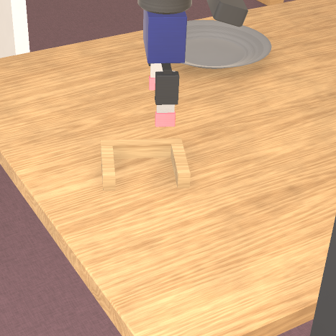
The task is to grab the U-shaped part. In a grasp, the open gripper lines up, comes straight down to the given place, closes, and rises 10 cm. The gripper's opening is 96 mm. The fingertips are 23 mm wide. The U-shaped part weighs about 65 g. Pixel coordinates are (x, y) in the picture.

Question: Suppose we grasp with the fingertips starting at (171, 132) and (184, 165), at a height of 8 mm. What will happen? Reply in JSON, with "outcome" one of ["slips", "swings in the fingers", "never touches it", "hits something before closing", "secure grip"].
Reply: {"outcome": "hits something before closing"}
